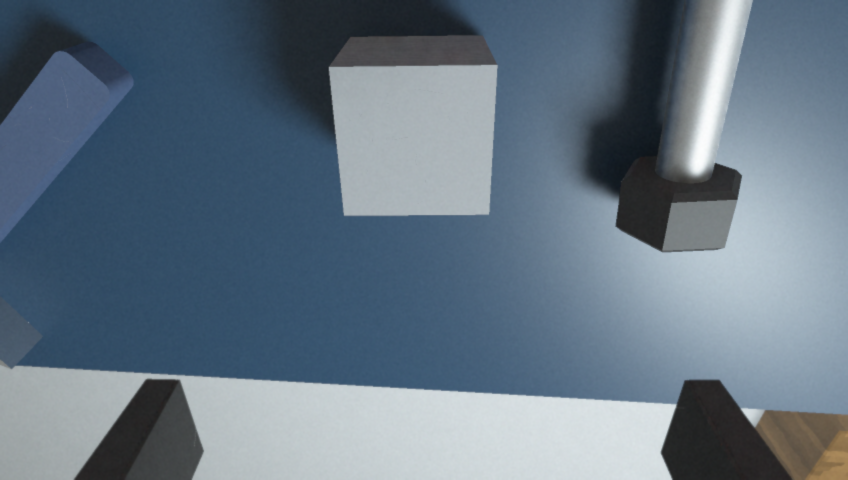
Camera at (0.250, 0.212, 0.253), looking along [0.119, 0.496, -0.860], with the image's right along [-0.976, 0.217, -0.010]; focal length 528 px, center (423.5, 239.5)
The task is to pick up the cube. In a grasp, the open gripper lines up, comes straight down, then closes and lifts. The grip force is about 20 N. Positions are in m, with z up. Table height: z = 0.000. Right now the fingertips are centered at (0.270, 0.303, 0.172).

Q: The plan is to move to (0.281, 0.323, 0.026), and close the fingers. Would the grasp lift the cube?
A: No

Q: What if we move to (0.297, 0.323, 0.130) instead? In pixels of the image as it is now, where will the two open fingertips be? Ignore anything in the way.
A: (192, 363) and (529, 363)

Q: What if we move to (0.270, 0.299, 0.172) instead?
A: (184, 403) and (671, 404)

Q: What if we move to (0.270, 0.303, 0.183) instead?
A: (169, 458) and (690, 459)

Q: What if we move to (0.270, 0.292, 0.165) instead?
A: (183, 357) and (659, 358)

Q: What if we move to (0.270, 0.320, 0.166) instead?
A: (230, 442) and (660, 443)

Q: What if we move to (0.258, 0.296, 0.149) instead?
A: (259, 316) and (684, 316)

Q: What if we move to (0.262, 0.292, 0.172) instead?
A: (207, 376) and (713, 376)
